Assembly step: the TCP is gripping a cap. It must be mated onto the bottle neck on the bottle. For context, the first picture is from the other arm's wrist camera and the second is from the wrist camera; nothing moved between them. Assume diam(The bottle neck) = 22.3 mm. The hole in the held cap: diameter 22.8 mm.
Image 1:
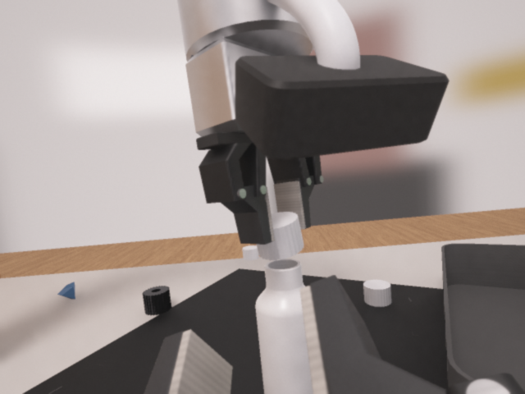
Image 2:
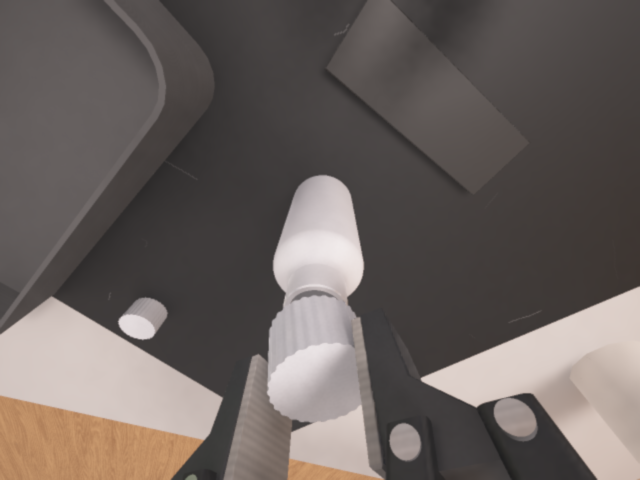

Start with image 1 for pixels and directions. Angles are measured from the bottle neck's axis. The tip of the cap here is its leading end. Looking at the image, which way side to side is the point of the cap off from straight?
Right
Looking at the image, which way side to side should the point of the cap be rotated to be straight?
Left
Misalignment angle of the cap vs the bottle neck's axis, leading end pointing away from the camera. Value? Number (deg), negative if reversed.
+10
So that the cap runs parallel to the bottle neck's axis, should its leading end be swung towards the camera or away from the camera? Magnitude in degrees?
towards, 10°
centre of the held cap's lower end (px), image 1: (281, 249)
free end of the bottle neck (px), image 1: (282, 264)
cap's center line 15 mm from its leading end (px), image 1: (275, 226)
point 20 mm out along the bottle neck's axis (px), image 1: (279, 231)
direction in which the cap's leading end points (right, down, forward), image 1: [0.22, 0.94, 0.25]
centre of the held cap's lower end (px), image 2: (314, 332)
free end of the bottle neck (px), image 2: (315, 310)
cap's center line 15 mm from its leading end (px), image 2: (321, 373)
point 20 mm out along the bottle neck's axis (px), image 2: (312, 362)
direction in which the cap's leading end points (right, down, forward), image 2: [-0.14, -0.40, 0.91]
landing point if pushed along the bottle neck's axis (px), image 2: (315, 310)
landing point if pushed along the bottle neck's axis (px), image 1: (282, 264)
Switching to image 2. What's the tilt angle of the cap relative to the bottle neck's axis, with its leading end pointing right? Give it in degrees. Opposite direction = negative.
-10
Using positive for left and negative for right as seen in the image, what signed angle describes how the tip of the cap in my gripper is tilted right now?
10°
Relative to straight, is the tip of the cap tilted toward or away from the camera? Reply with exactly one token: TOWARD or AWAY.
AWAY
